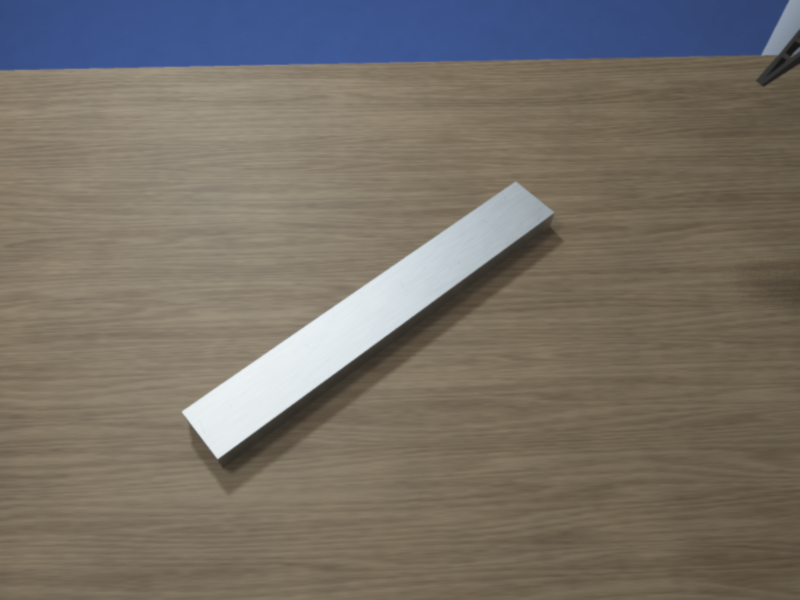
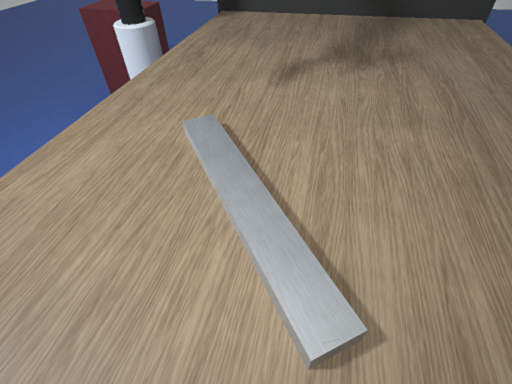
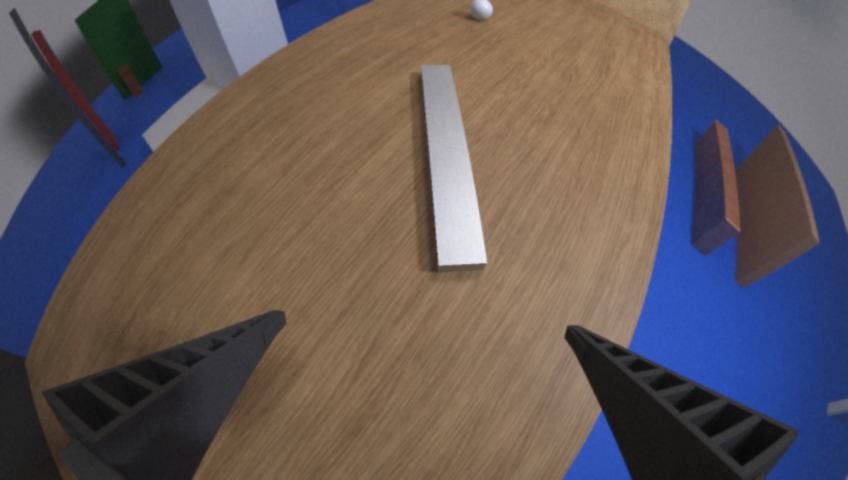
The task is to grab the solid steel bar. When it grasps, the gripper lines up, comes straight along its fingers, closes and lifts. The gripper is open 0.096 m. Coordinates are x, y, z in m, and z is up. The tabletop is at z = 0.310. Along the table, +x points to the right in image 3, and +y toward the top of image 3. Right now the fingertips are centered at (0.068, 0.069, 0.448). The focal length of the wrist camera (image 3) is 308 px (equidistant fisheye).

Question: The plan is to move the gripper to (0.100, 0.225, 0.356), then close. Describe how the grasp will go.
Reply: The fingers miss it, and close on air.
